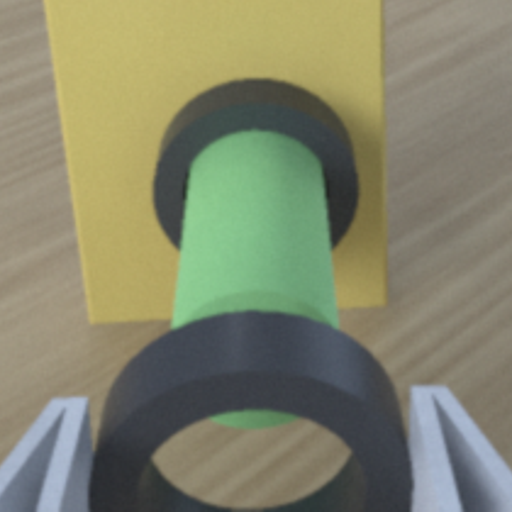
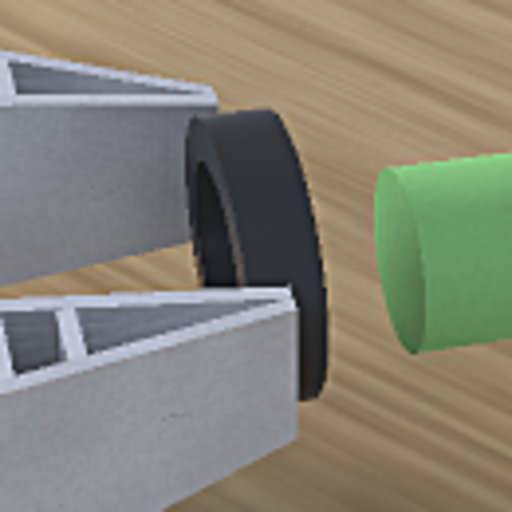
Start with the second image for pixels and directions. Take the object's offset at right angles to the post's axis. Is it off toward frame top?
Yes
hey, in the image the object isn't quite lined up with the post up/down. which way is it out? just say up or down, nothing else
up
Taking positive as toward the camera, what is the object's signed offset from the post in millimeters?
+2 mm
